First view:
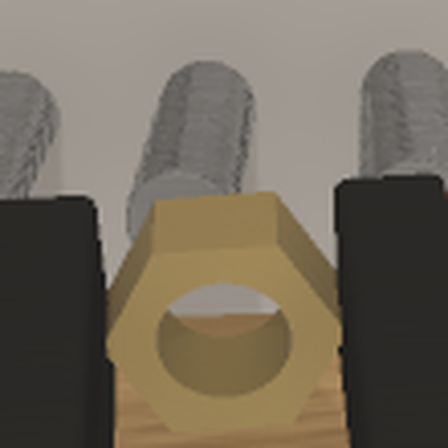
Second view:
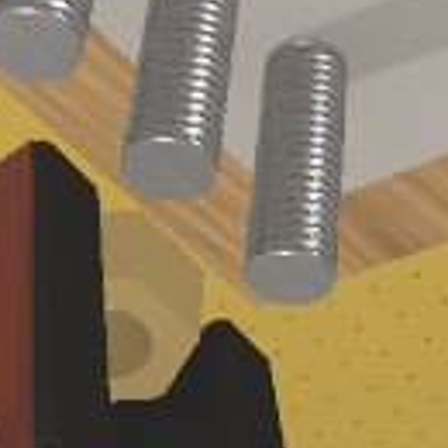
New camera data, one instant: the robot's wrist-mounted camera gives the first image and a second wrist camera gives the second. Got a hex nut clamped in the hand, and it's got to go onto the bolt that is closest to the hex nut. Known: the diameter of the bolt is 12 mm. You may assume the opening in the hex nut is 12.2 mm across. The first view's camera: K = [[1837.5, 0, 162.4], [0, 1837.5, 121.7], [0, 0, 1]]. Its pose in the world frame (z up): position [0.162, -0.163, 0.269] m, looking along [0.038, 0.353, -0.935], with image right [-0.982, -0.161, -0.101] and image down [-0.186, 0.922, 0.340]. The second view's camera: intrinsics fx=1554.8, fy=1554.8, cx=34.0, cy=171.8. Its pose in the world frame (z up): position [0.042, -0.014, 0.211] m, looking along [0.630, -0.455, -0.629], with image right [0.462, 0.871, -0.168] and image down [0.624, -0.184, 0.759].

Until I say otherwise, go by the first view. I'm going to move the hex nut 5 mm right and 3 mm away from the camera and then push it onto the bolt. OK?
Not yet. That move goes the wrong way. Swing the hex nut's tail end 6° left and 6° towards the camera, pivoting on its leading end. Shift the hex nut 5 mm left and 3 mm away from the camera. Then guide it straight on.
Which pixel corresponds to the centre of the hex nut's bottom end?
(223, 282)
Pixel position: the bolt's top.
(179, 223)
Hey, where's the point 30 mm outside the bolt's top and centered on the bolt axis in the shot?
(148, 354)
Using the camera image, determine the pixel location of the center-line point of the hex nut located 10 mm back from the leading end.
(223, 340)
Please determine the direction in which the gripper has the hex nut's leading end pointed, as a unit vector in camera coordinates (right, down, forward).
[0.02, -0.45, 0.89]
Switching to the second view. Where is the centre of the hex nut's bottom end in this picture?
(104, 272)
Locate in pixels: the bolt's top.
(168, 172)
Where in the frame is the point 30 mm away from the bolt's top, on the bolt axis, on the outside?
(136, 384)
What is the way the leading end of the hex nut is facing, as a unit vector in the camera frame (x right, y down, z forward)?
[0.12, -0.67, 0.73]
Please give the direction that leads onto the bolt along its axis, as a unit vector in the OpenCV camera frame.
[0.17, -0.76, 0.63]
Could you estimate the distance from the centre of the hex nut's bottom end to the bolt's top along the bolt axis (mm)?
18
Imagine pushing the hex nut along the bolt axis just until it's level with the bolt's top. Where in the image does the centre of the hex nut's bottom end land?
(126, 147)
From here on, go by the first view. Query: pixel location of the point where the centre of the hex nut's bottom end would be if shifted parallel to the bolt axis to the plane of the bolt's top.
(235, 207)
